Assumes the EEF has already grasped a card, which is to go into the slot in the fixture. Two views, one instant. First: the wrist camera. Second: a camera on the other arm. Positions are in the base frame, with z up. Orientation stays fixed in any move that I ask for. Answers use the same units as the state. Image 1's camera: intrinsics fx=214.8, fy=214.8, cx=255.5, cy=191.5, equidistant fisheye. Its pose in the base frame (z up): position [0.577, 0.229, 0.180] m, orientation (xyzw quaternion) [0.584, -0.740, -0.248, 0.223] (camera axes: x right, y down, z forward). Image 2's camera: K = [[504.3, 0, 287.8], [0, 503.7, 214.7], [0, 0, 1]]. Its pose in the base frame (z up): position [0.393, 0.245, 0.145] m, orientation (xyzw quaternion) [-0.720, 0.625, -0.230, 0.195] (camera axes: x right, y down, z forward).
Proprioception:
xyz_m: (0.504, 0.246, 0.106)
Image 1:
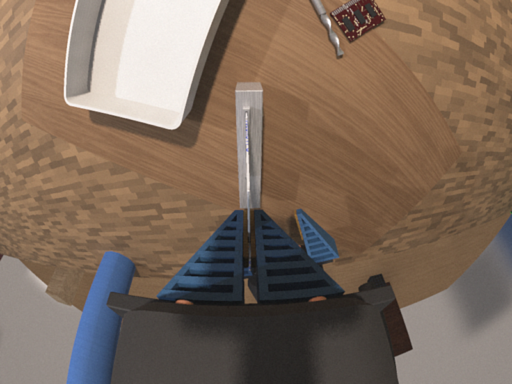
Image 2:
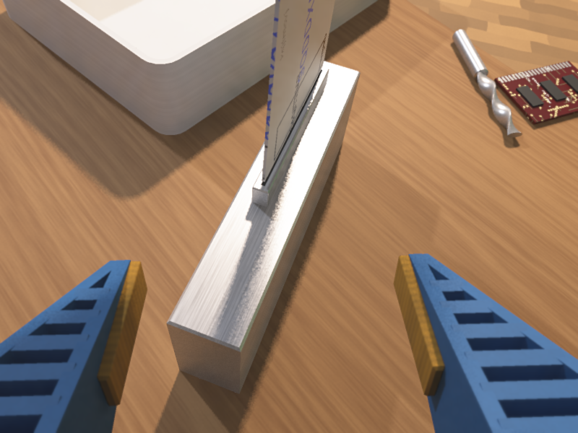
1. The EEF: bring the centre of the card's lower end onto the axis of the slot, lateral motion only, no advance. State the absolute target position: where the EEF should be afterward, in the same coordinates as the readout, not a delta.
(0.504, 0.246, 0.106)
